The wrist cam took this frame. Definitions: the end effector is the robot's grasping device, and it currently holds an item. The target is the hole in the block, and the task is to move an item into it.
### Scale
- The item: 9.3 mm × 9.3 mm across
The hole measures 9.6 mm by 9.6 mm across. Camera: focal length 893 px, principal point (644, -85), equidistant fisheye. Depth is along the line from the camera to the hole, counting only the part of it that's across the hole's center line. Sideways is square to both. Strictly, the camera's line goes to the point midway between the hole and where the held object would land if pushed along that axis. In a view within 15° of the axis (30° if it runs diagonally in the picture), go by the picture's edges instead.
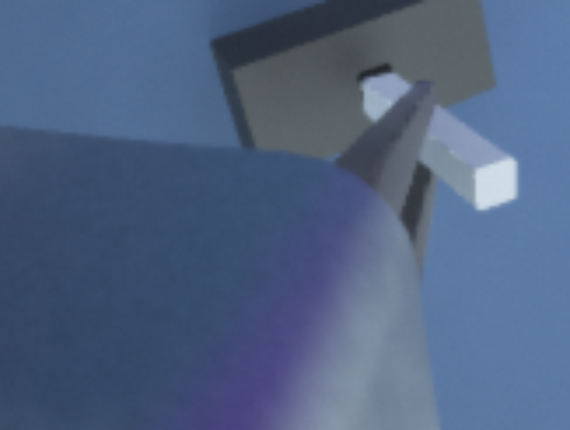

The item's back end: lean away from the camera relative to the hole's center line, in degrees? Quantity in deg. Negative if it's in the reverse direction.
0
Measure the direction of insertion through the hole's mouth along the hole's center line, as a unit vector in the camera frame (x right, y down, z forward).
[-0.65, -0.17, 0.74]
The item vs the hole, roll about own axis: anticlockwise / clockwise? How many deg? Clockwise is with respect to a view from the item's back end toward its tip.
9° clockwise
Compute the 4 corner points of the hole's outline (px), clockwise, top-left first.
(357, 74), (390, 62), (397, 94), (365, 107)
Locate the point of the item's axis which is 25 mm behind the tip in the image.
(427, 131)
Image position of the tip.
(380, 93)
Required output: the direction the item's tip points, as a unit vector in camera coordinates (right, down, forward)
[-0.65, -0.17, 0.74]
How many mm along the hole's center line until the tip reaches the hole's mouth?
10.2 mm
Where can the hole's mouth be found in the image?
(377, 84)
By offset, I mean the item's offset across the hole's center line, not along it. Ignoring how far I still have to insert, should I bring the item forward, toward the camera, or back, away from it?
I should bring it back.
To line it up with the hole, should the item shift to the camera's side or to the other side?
the other side
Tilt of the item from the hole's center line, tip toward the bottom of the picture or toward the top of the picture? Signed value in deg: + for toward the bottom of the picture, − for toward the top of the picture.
0
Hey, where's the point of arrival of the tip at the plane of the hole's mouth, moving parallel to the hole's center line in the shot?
(364, 80)
